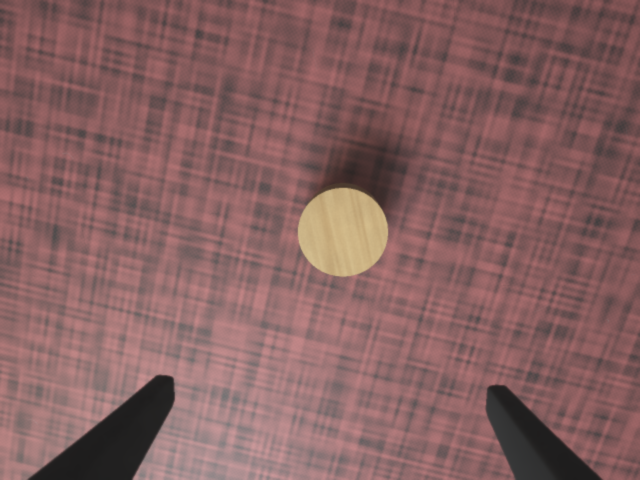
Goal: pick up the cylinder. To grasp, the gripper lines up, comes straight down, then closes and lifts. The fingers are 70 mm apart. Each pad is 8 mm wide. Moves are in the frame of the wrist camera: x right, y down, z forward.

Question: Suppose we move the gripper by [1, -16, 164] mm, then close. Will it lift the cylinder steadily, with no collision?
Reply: No.

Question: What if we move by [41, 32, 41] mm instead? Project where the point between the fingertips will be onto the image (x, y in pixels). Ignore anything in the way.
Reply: [459, 456]

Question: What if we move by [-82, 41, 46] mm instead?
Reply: [68, 475]

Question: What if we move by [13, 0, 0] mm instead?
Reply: [386, 394]
